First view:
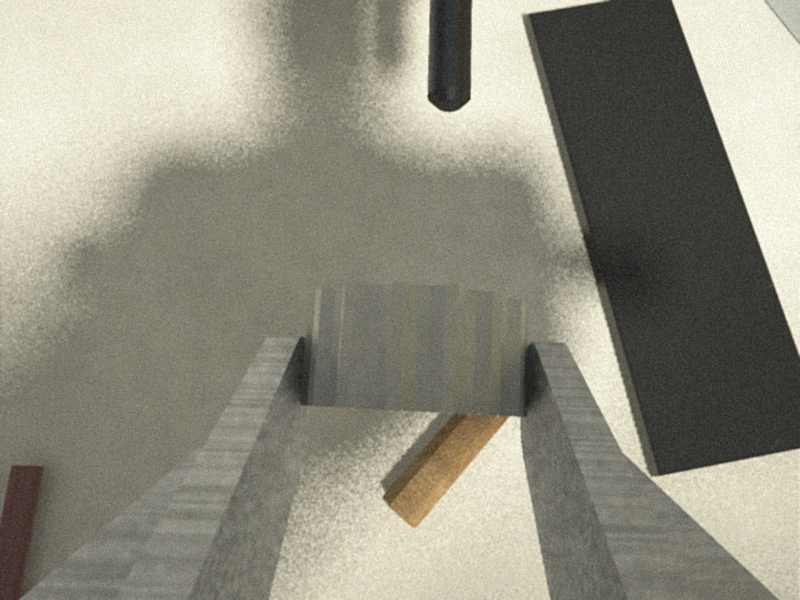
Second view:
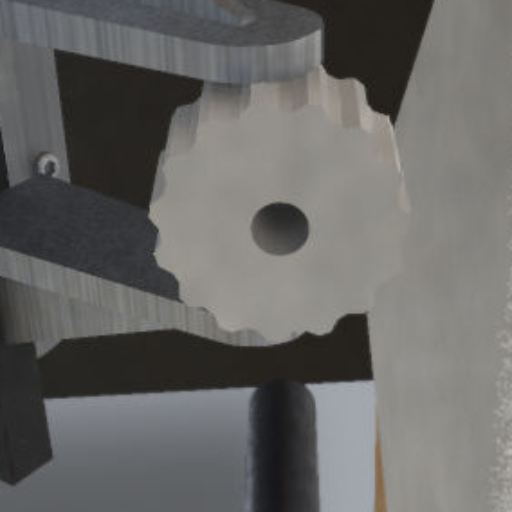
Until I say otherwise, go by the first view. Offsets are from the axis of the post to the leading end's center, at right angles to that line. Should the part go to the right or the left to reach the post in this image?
The right
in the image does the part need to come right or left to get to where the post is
right
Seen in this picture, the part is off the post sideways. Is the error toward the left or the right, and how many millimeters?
Toward the left, 3.6 mm
